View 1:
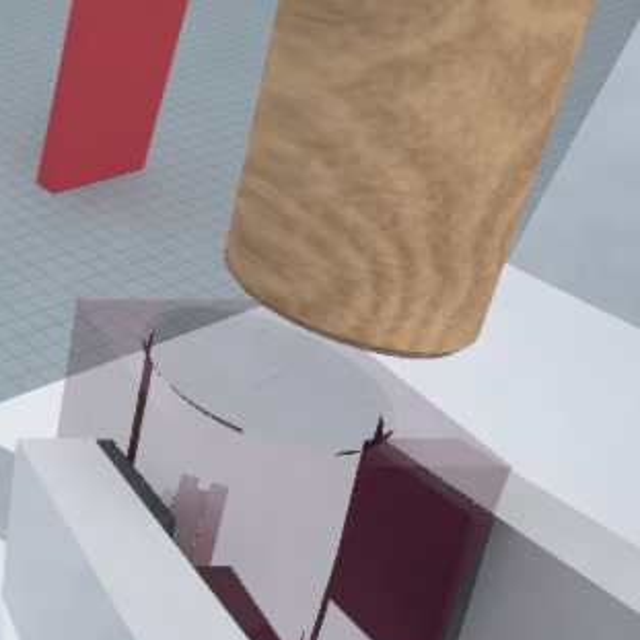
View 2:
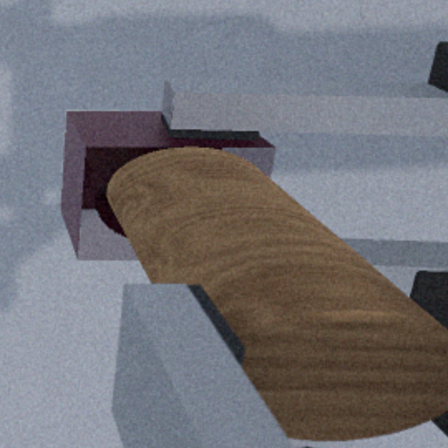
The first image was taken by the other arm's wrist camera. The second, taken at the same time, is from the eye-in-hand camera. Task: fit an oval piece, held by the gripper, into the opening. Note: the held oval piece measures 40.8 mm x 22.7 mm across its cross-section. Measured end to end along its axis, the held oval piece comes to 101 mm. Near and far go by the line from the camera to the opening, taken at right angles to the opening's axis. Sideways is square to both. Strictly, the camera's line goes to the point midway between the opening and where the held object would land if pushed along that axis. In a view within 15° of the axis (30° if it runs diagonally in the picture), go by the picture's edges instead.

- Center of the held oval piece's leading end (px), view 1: (337, 295)
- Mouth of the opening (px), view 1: (258, 368)
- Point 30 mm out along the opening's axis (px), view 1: (322, 109)
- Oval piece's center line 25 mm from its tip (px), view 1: (400, 67)
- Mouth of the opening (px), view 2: (174, 205)
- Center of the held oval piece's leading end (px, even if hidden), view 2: (185, 190)
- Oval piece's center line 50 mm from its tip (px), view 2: (243, 260)
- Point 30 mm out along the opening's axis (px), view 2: (202, 244)
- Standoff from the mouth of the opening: 9 mm
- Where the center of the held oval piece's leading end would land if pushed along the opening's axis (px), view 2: (177, 180)
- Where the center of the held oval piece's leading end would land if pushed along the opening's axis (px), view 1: (316, 369)
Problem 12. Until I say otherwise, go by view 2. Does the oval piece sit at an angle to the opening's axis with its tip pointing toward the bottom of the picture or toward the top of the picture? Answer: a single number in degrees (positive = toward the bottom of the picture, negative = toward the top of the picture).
0
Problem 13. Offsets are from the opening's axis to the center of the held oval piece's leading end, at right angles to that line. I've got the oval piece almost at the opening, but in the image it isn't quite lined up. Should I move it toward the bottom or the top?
bottom
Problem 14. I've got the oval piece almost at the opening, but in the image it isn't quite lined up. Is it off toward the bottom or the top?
top
